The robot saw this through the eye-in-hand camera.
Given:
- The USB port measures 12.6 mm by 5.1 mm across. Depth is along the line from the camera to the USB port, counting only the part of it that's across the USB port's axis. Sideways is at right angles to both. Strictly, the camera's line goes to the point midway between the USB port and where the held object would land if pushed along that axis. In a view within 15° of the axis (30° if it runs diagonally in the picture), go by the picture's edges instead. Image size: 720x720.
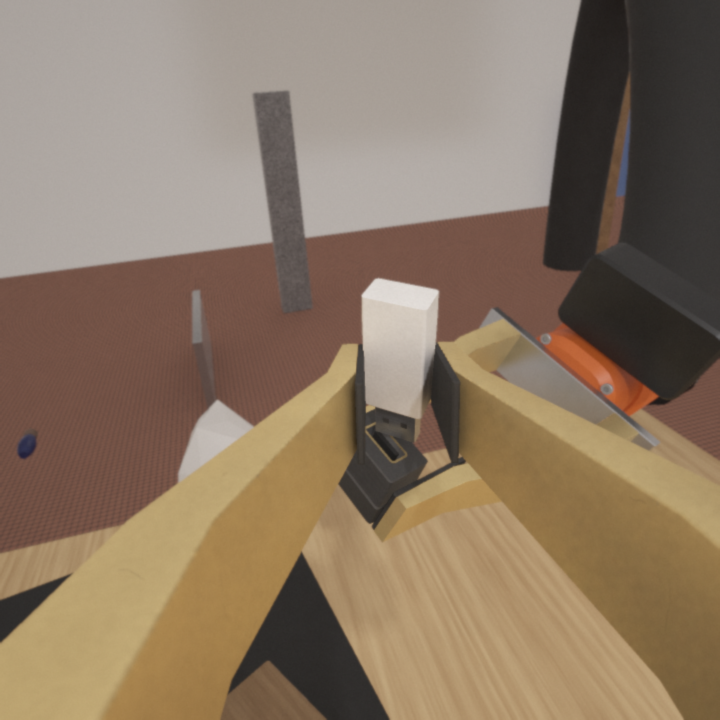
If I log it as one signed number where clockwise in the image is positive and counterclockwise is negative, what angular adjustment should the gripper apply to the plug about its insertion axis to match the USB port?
27°
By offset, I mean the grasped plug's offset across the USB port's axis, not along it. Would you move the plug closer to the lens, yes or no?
Yes
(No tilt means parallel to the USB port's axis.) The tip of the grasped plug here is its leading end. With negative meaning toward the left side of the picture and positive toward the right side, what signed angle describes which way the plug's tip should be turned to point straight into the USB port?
-17°
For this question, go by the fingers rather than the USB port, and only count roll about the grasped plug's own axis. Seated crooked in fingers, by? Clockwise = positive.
+24°
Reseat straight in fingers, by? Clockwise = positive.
-24°
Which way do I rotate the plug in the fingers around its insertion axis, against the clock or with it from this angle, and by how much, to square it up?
Against the clock, 24°
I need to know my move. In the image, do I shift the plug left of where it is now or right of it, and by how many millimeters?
Left of it, 2 mm
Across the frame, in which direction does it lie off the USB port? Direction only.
right
